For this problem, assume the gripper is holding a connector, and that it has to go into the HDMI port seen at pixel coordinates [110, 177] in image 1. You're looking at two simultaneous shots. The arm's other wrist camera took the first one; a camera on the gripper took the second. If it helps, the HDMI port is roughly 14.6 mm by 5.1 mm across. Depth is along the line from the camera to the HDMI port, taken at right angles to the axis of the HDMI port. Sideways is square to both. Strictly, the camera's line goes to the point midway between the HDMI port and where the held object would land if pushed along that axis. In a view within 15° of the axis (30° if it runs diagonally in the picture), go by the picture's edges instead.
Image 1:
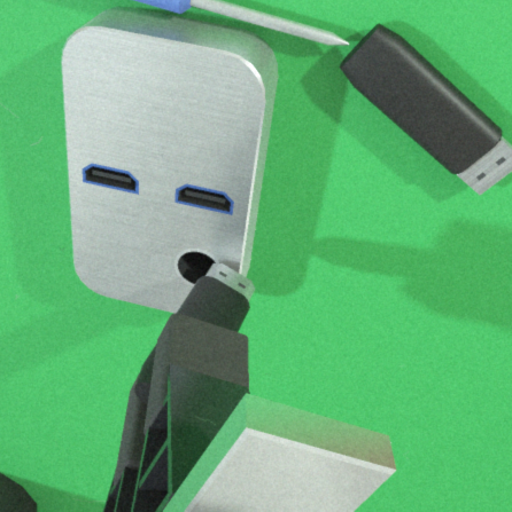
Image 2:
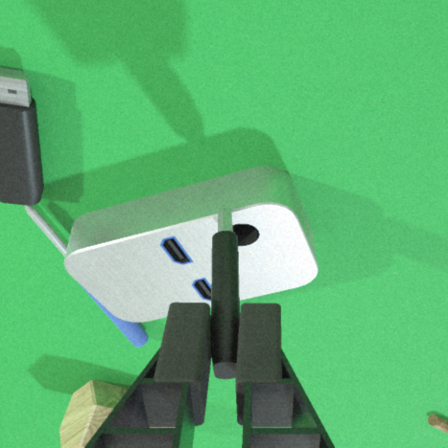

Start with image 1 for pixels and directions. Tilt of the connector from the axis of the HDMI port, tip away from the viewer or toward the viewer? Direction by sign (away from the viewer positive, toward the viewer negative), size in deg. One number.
0
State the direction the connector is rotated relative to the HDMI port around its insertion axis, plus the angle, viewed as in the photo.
clockwise, 18°
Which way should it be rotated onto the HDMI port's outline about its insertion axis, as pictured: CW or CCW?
CCW
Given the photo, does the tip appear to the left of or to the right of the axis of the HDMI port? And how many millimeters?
43.5 mm right
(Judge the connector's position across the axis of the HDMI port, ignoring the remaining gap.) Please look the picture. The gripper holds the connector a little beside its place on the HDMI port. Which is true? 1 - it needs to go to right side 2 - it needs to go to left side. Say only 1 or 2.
2
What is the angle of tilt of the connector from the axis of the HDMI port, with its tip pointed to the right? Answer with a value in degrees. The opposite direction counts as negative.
6
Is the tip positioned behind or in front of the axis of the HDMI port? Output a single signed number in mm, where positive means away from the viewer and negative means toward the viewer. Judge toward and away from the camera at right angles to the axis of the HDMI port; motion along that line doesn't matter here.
8.3
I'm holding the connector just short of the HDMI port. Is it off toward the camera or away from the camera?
It's off away from the camera.
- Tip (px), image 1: (234, 276)
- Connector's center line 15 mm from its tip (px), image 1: (216, 307)
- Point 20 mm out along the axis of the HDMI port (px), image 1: (79, 217)
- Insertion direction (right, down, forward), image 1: [0.21, -0.56, 0.80]
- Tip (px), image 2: (225, 220)
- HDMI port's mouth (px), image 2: (205, 290)
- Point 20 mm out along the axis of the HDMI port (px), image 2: (204, 336)
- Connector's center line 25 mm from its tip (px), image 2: (225, 288)
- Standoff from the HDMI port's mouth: 1.9 mm
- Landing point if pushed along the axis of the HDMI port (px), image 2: (225, 216)
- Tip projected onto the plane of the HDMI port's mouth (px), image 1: (235, 272)
